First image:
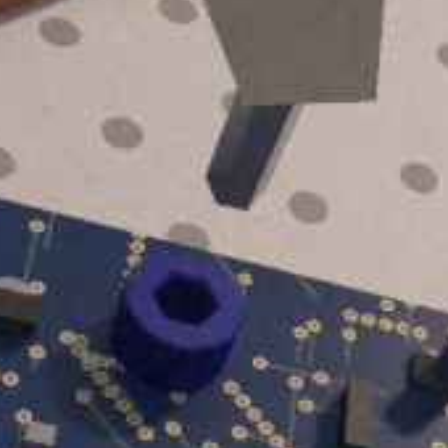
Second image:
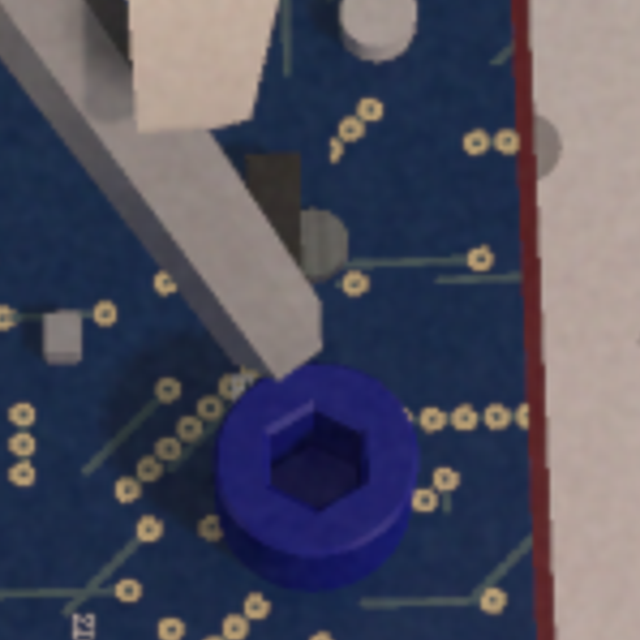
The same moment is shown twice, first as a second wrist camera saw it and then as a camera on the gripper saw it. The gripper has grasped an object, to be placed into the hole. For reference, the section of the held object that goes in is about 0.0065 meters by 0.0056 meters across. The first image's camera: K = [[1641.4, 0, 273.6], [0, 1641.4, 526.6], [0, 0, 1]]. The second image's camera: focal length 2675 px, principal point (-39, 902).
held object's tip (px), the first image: (234, 185)
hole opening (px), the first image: (185, 298)
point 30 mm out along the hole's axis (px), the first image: (251, 118)
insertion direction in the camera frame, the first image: [-0.27, 0.50, 0.82]
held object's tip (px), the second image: (278, 334)
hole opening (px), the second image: (315, 456)
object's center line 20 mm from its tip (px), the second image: (179, 194)
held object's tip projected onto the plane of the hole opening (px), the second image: (276, 461)
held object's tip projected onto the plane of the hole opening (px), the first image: (185, 317)
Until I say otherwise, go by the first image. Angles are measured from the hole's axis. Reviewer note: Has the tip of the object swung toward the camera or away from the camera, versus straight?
The tip has swung 17° away from the camera.
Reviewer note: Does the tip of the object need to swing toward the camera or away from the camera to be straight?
The tip needs to swing 17° toward the camera.
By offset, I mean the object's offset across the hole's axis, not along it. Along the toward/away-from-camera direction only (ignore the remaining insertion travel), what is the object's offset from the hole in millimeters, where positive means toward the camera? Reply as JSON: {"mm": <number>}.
{"mm": 3}
